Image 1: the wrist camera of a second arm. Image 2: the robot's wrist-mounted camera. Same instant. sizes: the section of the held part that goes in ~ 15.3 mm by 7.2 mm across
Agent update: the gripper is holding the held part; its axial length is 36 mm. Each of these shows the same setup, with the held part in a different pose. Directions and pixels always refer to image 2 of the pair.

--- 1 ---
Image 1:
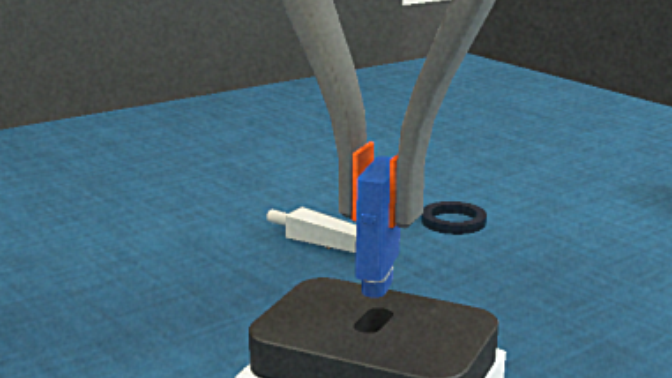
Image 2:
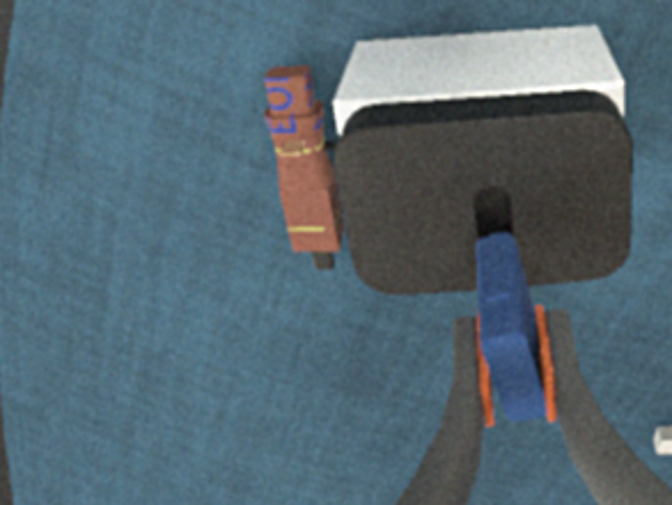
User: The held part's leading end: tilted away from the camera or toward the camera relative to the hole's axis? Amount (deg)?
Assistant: Toward, 1.3 degrees

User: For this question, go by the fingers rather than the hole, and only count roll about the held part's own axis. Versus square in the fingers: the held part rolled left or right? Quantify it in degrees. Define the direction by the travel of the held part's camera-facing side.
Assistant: Left, 8.7 degrees

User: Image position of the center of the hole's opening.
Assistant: (493, 217)

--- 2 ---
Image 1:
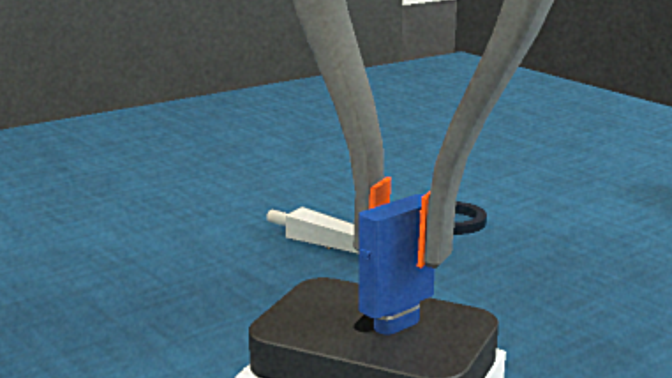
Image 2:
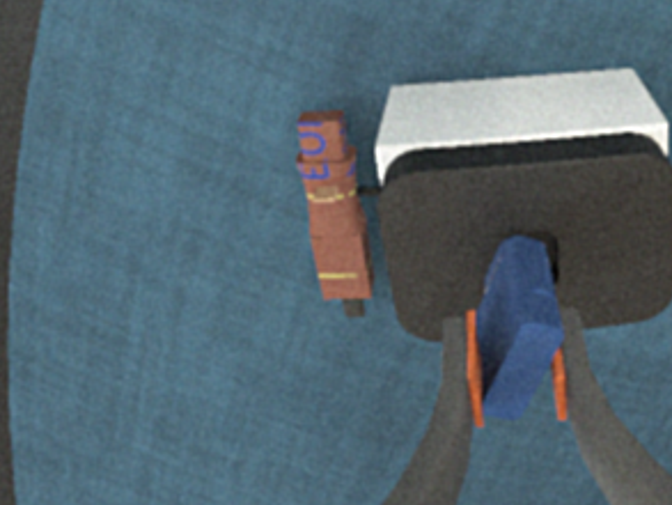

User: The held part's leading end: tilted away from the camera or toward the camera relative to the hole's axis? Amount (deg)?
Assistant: Away, 0.3 degrees

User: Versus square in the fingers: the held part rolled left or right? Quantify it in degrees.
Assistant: Right, 24.7 degrees

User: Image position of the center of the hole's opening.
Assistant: (540, 261)

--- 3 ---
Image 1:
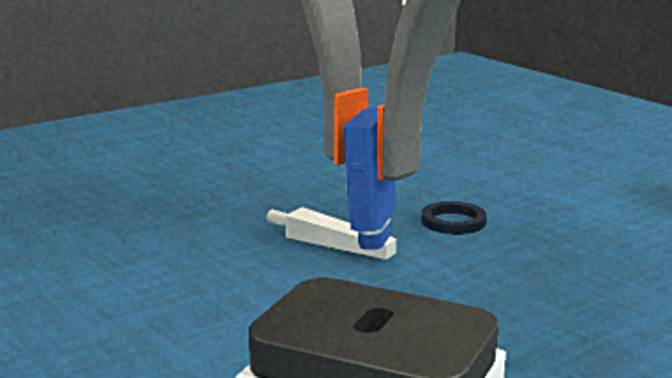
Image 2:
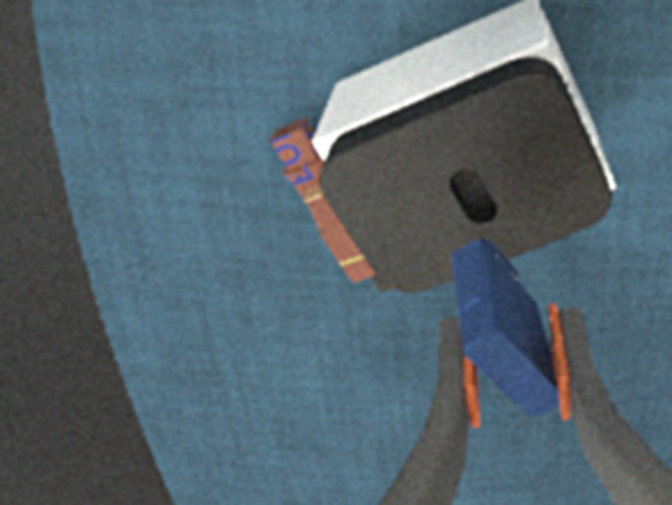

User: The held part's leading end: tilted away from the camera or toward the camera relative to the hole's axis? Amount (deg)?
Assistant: Away, 1.1 degrees

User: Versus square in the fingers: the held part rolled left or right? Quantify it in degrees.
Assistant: Left, 29.0 degrees

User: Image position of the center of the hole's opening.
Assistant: (473, 197)

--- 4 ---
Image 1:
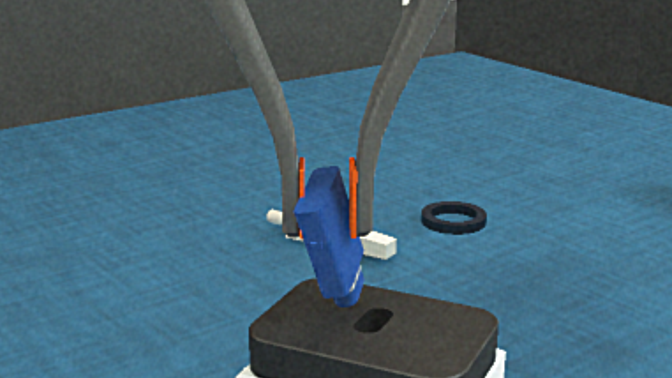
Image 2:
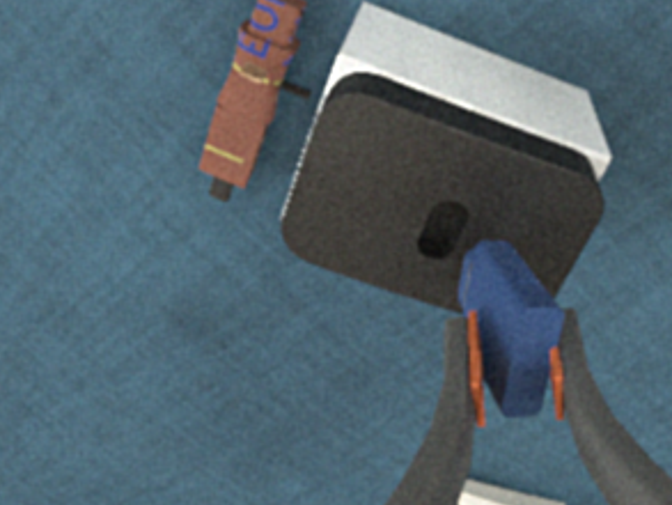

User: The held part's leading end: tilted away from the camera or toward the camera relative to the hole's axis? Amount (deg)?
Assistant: Away, 10.3 degrees

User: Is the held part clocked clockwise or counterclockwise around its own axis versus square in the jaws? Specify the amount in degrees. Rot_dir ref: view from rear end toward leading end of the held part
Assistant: Clockwise, 15.8 degrees

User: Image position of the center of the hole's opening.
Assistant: (442, 230)
